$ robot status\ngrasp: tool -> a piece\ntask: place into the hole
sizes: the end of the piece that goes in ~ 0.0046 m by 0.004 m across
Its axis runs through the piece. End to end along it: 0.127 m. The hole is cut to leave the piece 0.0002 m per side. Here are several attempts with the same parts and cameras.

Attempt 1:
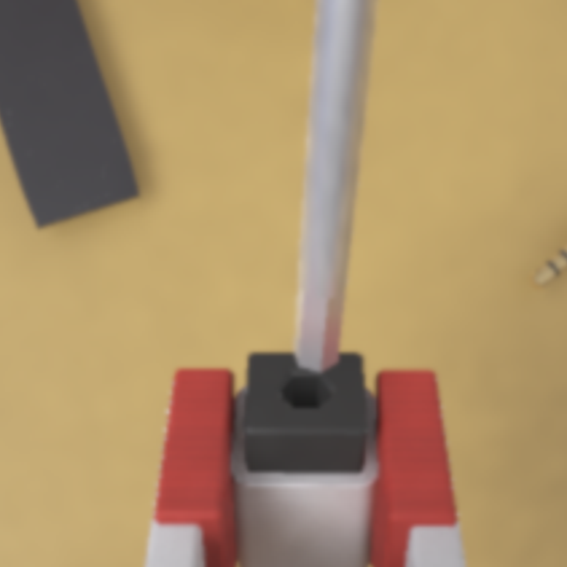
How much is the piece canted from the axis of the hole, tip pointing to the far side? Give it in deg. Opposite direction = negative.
0

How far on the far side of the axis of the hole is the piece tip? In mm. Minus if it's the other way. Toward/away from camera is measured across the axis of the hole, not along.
1.5

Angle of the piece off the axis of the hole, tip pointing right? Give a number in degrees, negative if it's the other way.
-3
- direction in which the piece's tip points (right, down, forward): [-0.04, 0.69, 0.72]

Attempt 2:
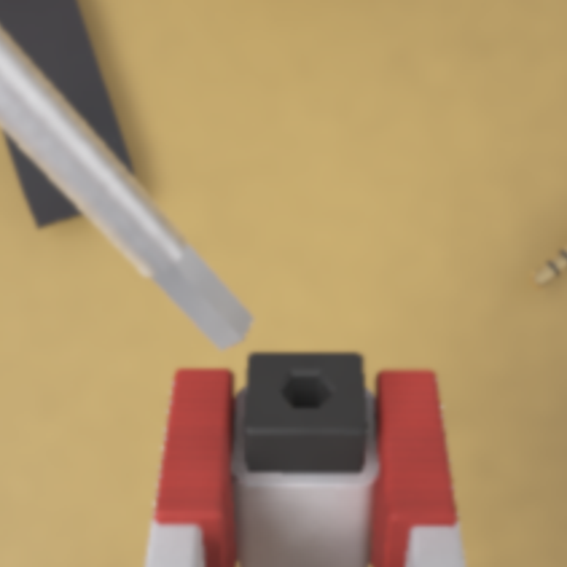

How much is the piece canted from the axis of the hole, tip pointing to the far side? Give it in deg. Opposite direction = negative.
-1

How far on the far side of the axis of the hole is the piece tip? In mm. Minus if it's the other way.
-6.8

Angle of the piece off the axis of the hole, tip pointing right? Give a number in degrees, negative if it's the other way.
32
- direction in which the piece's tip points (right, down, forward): [0.54, 0.59, 0.60]

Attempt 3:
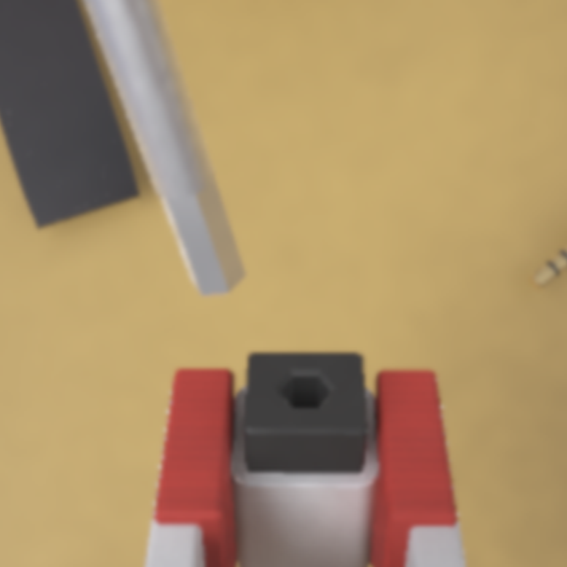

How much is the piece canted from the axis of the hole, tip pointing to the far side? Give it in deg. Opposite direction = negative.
-1

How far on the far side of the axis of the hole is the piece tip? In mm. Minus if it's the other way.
-7.3

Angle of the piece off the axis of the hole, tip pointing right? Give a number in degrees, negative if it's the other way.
12
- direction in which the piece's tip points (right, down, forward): [0.22, 0.69, 0.69]

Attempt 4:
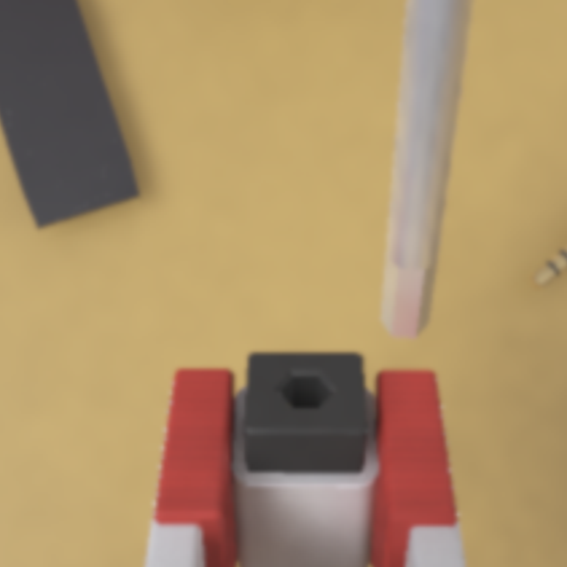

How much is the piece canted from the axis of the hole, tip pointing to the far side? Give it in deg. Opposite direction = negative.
7

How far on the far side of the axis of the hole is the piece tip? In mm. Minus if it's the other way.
2.1

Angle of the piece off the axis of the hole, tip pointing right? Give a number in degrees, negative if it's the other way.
0
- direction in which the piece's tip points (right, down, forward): [0.03, 0.60, 0.80]

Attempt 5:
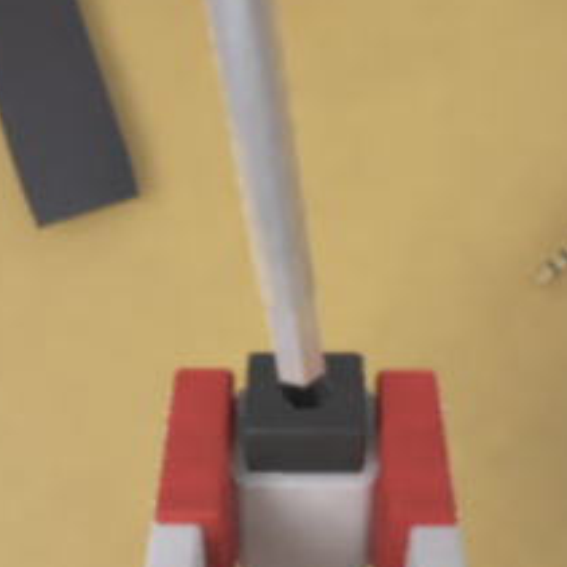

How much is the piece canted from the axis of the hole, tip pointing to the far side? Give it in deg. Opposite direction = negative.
4

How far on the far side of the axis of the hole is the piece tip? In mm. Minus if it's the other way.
-7.3

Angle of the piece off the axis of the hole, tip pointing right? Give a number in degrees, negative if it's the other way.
6
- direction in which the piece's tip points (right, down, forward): [0.12, 0.64, 0.76]
